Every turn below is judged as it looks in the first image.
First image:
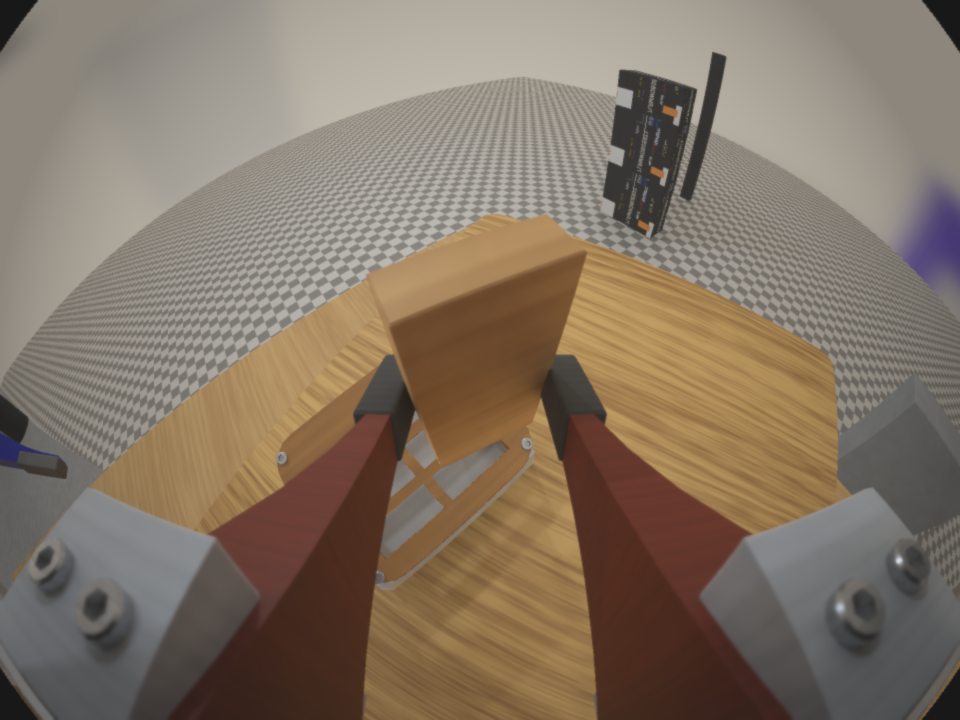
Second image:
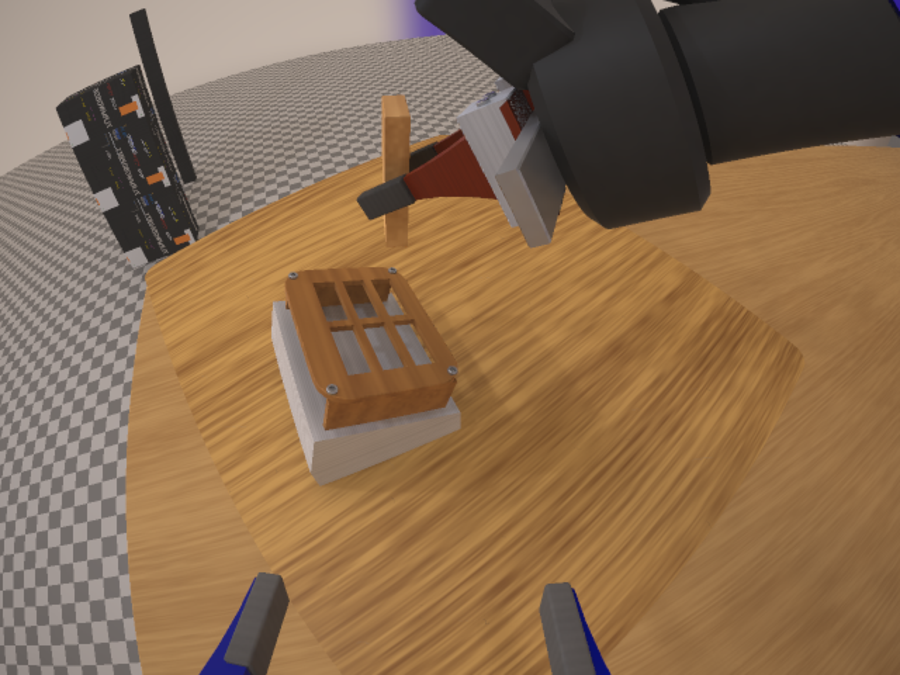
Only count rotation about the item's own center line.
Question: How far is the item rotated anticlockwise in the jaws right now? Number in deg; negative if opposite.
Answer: 28

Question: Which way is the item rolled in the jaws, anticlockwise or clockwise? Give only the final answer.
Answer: Anticlockwise
